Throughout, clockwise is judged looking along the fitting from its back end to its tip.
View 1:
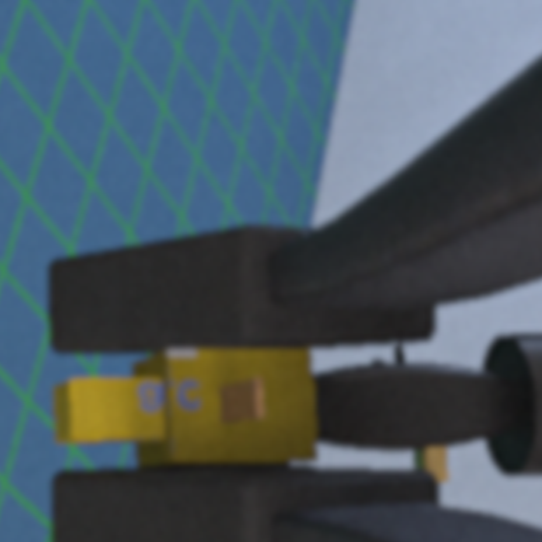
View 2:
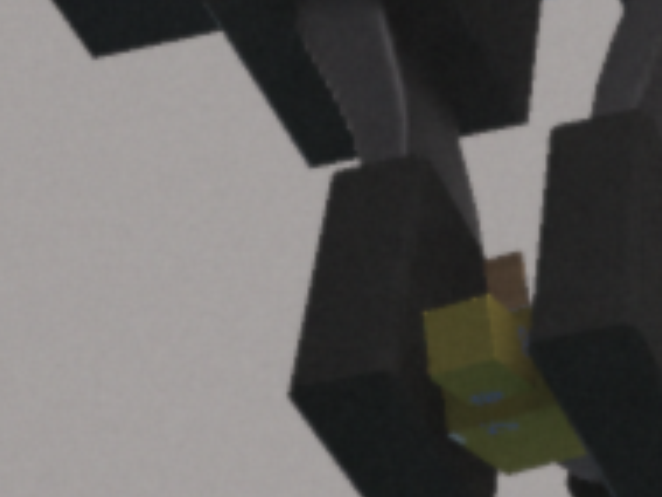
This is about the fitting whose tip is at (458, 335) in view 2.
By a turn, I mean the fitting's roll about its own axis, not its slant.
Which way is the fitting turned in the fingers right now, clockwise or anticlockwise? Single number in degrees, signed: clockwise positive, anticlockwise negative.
+5
